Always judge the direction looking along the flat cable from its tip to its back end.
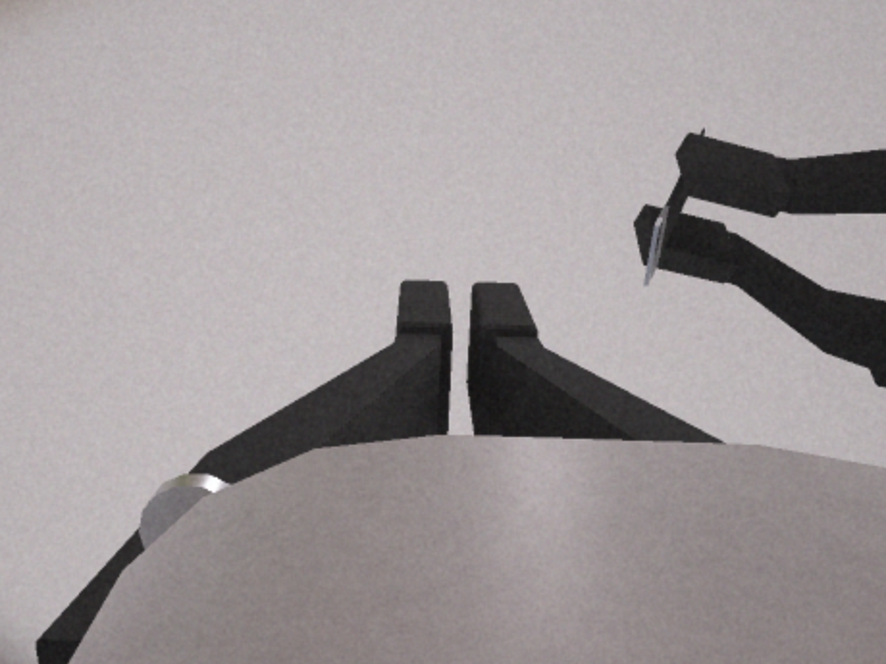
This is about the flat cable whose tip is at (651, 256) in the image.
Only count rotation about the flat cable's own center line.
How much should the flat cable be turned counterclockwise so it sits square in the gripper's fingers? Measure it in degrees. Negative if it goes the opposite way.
-19
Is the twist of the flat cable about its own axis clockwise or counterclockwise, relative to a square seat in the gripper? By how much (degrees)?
counterclockwise, 19°
